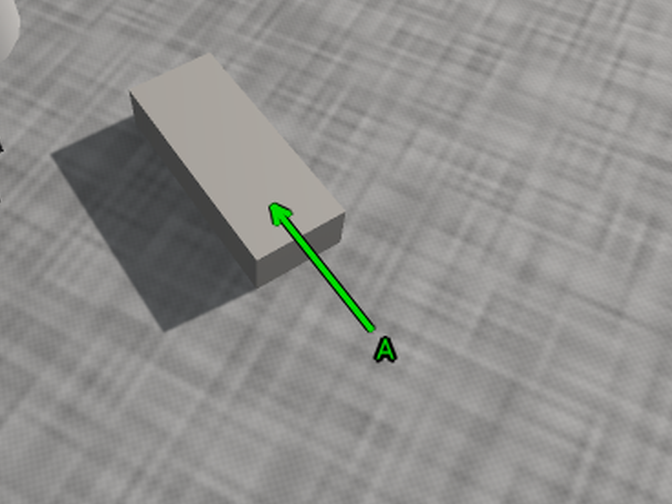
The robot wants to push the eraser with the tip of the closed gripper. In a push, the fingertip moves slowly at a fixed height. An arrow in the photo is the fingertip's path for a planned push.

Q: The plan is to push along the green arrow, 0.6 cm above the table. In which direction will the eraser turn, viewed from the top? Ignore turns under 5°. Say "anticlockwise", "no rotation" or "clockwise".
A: no rotation
